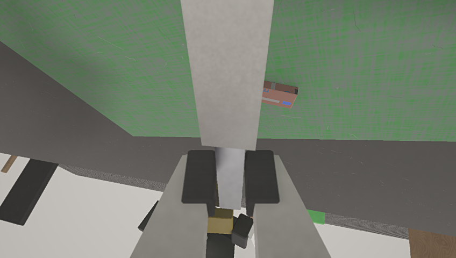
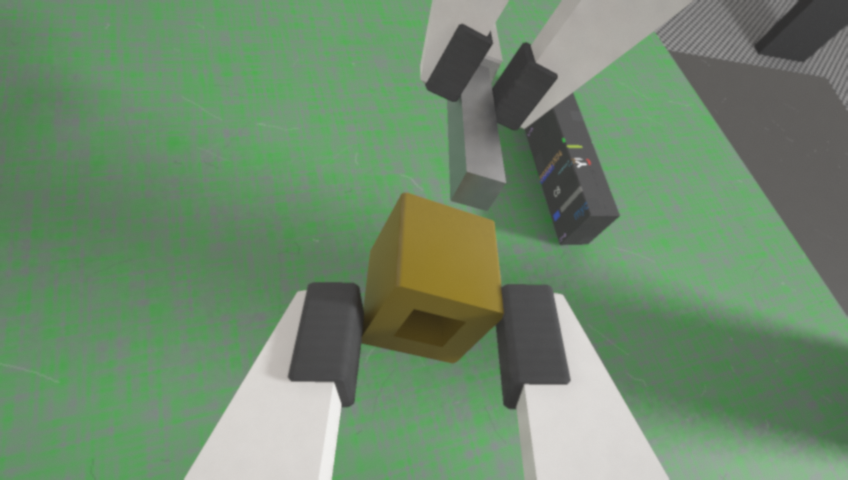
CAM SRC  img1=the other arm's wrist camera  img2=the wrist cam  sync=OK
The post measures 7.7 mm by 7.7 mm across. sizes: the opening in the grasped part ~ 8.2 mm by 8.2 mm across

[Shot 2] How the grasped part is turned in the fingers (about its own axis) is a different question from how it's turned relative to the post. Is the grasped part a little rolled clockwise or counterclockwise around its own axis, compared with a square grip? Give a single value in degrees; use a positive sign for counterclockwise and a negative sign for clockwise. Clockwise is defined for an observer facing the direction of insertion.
-23.6

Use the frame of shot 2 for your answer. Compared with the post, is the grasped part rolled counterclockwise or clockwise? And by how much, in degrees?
3.6° clockwise

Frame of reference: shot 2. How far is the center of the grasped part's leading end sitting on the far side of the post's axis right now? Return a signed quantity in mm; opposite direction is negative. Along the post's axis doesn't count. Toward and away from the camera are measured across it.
1

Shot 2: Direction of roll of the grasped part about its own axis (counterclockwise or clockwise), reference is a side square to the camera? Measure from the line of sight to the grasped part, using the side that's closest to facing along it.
Clockwise
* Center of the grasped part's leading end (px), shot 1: (214, 198)
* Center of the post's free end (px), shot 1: (231, 199)
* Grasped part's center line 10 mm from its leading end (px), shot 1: (215, 207)
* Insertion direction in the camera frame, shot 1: [0.00, -0.65, -0.76]
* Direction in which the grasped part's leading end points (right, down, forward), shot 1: [0.00, -0.65, -0.76]
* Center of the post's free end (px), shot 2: (477, 192)
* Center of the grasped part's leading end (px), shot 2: (430, 236)
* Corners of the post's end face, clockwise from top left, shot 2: (466, 171), (506, 183), (487, 211), (450, 201)
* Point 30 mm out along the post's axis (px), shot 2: (490, 336)
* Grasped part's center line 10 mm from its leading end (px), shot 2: (429, 283)
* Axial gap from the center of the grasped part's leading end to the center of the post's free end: 10 mm
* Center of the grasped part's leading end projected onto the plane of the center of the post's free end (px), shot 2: (430, 196)
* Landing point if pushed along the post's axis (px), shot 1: (212, 186)

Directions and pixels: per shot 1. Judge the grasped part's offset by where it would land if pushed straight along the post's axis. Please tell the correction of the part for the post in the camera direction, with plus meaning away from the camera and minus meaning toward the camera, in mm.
-6 mm

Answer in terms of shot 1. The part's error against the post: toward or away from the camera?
Away
